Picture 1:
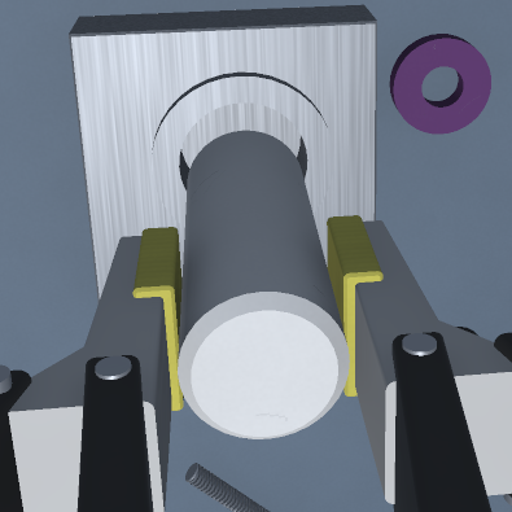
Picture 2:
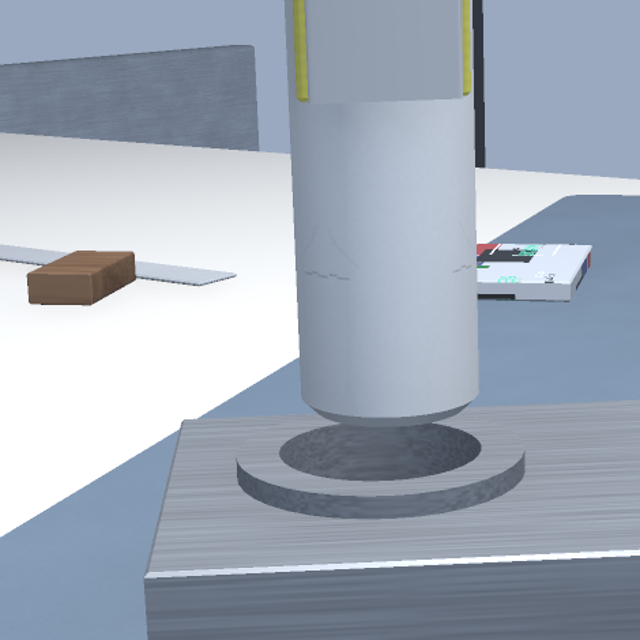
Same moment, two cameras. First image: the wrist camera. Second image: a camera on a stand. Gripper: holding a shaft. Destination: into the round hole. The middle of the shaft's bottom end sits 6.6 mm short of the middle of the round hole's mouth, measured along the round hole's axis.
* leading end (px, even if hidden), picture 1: (245, 181)
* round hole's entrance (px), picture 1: (243, 163)
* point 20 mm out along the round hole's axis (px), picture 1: (247, 198)
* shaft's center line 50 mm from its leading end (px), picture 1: (256, 290)
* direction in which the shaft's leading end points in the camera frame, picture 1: [-0.10, -0.33, 0.94]
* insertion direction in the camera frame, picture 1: [-0.11, -0.33, 0.94]
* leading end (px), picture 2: (390, 405)
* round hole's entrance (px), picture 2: (380, 448)
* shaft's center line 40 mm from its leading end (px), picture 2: (382, 134)
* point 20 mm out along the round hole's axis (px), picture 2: (376, 317)
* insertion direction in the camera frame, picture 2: [0.03, 0.98, 0.22]
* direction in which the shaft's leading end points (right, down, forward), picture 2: [0.03, 0.97, 0.22]
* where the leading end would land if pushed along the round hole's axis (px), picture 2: (391, 448)
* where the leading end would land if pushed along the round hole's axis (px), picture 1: (244, 170)
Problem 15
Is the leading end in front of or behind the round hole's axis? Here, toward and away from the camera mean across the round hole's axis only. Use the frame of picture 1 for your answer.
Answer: behind
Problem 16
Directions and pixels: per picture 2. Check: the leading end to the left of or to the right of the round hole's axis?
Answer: right
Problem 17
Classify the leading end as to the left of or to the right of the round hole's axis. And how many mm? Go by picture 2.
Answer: right, 2 mm
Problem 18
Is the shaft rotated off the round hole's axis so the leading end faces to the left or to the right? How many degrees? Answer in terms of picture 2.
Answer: 0 degrees
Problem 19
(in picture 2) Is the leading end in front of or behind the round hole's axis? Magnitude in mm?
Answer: 0 mm
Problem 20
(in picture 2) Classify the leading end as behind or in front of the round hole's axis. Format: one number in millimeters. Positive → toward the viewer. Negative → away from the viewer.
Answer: 0
